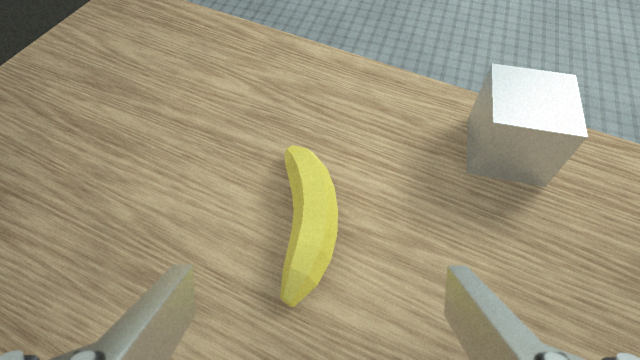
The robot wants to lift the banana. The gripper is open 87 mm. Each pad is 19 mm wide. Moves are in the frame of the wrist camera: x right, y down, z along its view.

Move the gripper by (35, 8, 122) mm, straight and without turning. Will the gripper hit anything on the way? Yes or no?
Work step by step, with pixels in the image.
Path of the gripper's tip: (319, 290) to (374, 252)
Height above the table: 107 mm to 1 mm
After 99 mm, a finger hits the banana at (292, 272).
Answer: Yes

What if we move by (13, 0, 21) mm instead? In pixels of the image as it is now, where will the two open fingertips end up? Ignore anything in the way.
(244, 276) and (463, 276)

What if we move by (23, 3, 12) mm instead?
(265, 290) and (498, 291)
